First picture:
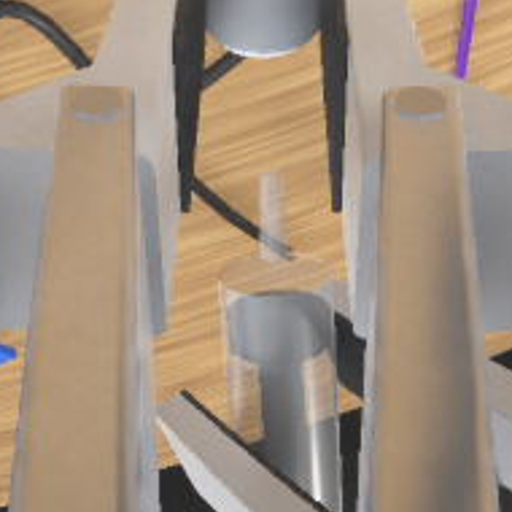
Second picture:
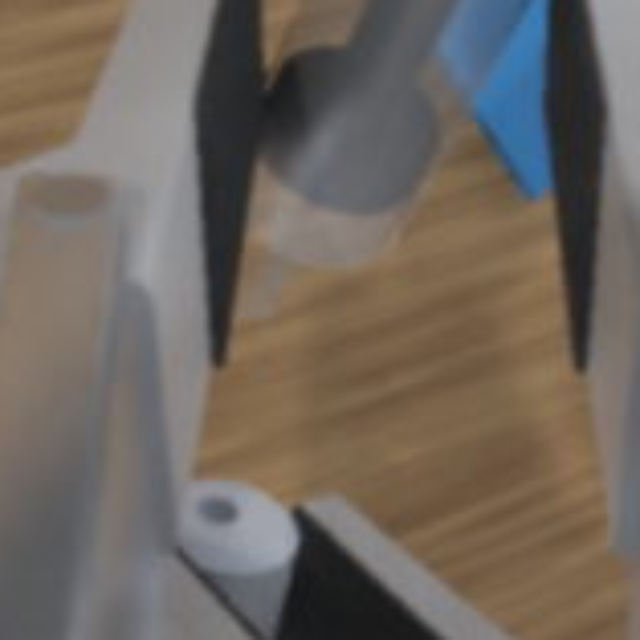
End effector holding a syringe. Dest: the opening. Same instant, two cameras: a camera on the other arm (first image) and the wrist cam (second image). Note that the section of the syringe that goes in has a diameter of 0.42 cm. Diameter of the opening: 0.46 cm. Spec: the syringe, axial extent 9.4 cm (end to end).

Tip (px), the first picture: (269, 171)
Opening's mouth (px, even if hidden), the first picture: (268, 31)
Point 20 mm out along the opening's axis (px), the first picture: (268, 144)
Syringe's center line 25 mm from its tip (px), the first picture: (277, 315)
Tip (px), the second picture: (254, 307)
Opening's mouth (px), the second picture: (217, 510)
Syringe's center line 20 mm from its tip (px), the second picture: (321, 179)
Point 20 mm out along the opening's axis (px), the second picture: (250, 363)
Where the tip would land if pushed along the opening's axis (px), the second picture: (210, 503)
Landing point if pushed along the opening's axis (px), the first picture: (269, 27)

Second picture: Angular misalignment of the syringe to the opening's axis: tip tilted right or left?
Left

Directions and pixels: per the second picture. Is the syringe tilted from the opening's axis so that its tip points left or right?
Left

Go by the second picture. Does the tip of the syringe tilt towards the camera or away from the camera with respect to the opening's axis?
Away
